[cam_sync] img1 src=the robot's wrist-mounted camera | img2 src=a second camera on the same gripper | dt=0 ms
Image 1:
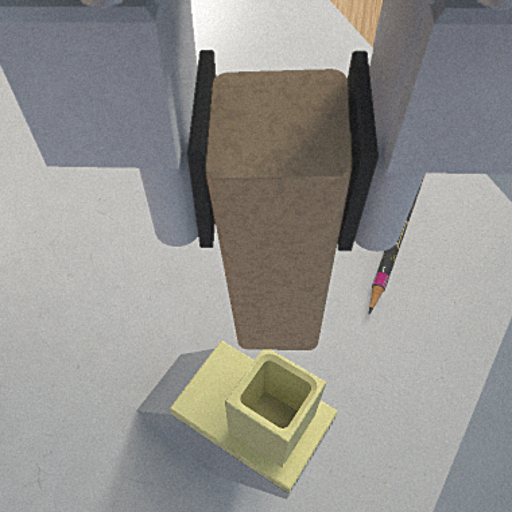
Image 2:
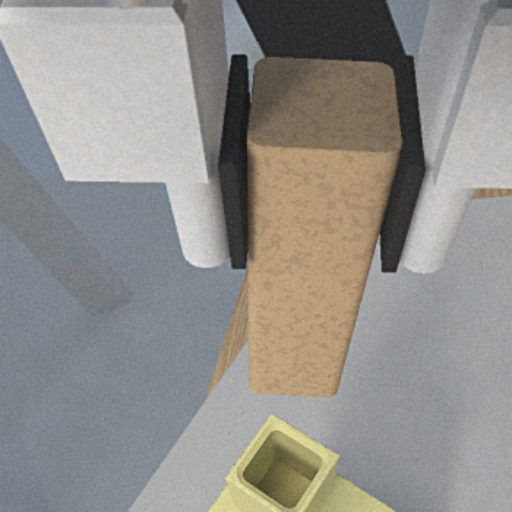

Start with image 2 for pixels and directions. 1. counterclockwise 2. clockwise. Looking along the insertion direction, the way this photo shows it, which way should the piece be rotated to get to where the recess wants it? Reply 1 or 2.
2

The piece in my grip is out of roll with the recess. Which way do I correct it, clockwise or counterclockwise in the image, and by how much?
Clockwise, by 31.4°.

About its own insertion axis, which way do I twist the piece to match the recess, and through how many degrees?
Clockwise, through 31.4 degrees.

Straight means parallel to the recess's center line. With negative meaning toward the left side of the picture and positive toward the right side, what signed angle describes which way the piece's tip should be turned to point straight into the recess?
+2.7°

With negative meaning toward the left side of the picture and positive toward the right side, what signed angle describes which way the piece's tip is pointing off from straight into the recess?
-2.7°

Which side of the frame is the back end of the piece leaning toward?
Right

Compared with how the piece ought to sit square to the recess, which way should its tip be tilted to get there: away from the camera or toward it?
Away from the camera

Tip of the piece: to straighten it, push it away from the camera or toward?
Away

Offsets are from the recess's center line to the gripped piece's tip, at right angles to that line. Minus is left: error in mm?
2.7 mm

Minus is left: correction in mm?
-2.7 mm

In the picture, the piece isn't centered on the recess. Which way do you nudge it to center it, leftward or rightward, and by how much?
Leftward, 2.7 mm

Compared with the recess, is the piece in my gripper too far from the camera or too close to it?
It's too far from the camera.
